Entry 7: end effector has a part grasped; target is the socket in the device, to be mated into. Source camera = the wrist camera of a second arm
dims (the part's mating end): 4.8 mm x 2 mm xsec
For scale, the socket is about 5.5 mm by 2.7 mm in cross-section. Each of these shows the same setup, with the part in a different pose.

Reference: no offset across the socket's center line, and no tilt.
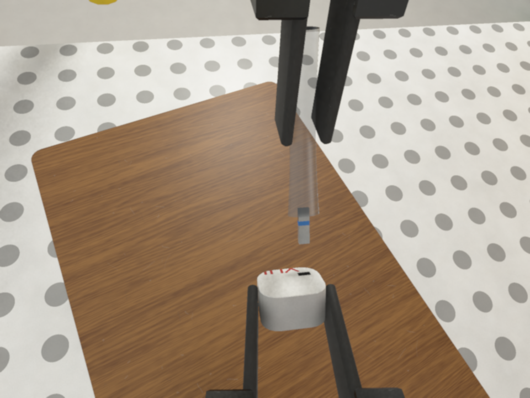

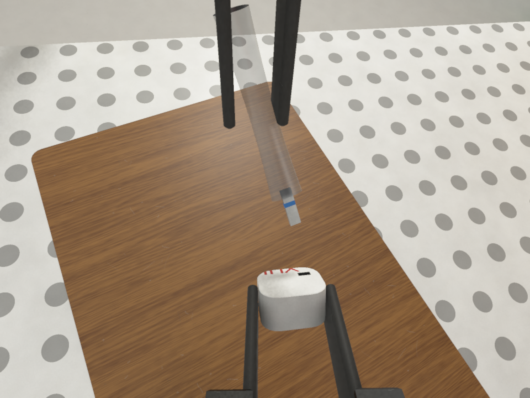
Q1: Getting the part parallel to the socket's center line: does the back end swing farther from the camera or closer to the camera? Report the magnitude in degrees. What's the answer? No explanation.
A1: Farther, 3 deg
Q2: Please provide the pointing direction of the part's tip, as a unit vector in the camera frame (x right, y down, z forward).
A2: [0.30, 0.91, 0.29]

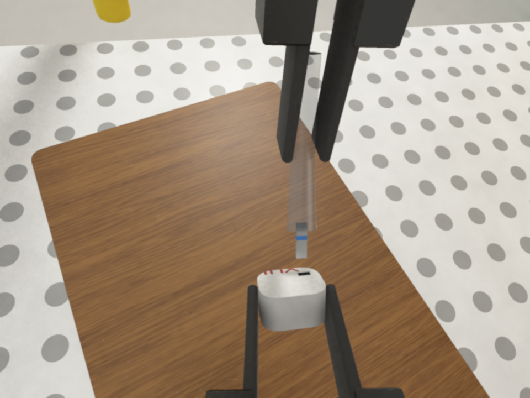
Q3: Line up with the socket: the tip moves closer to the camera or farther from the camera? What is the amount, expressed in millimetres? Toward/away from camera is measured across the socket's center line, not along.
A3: Closer, 1.0 mm
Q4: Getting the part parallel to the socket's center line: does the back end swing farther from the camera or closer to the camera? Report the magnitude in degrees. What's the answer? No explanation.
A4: Closer, 3 deg
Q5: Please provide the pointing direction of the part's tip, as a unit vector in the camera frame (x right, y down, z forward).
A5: [0.01, 0.98, 0.22]

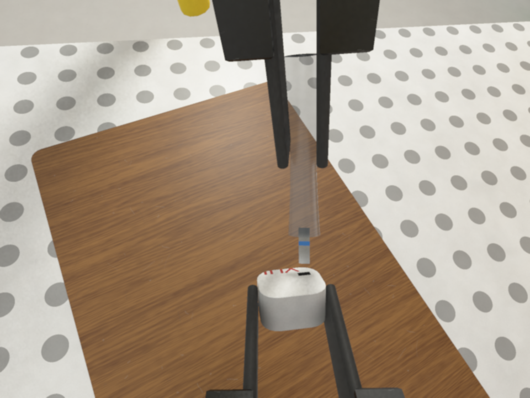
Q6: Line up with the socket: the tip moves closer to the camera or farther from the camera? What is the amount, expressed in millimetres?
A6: Farther, 1.1 mm
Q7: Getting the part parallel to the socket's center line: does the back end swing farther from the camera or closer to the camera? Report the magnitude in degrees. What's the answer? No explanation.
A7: Closer, 2 deg
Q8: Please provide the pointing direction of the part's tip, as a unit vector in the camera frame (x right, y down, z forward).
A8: [0.04, 0.97, 0.24]

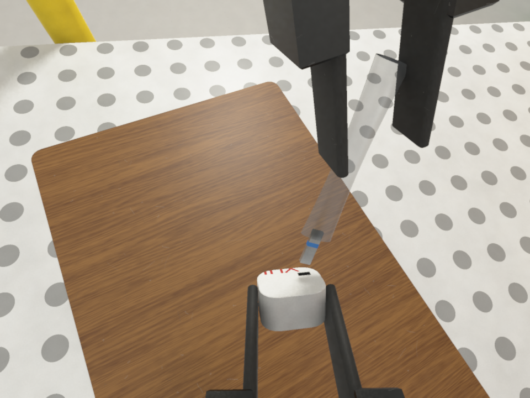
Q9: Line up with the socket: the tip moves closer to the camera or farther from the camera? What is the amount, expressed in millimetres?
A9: Farther, 3.6 mm
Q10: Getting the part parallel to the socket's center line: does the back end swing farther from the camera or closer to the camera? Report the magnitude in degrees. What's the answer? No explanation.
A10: Farther, 2 deg
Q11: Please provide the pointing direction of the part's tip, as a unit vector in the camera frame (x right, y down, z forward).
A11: [-0.32, 0.89, 0.33]

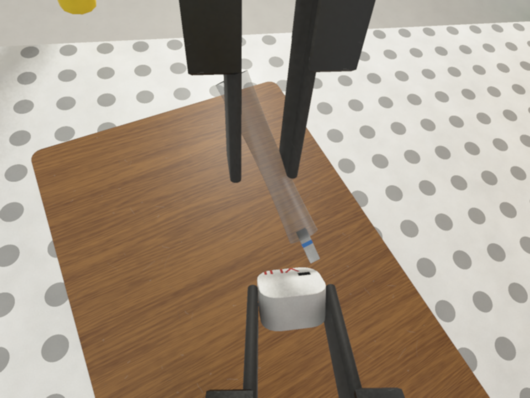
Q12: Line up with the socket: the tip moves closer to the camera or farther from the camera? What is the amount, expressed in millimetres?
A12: Closer, 3.0 mm
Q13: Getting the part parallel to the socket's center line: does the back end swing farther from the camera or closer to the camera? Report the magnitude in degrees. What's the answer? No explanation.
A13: Farther, 5 deg
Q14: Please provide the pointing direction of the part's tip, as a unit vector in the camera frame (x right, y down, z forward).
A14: [0.42, 0.87, 0.28]
